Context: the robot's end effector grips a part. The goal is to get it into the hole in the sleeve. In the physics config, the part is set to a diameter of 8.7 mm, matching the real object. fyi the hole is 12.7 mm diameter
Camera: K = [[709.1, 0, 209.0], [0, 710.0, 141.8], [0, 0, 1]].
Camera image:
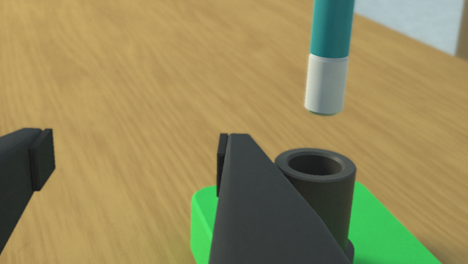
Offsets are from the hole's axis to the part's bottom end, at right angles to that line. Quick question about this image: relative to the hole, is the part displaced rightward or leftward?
It's displaced rightward.
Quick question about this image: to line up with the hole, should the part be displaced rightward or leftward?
It should be displaced leftward.
